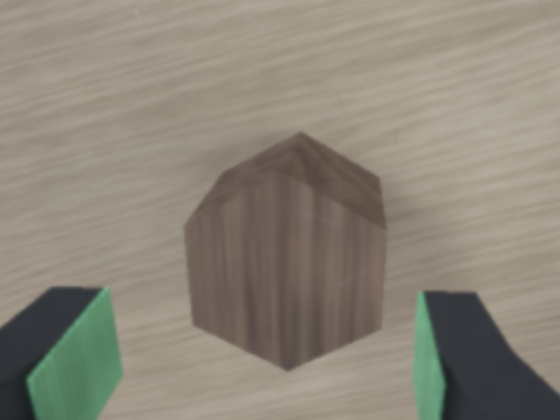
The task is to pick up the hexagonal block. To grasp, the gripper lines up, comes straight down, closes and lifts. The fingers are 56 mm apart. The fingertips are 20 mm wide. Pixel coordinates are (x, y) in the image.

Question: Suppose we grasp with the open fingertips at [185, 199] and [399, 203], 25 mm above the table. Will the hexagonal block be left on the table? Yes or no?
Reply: No
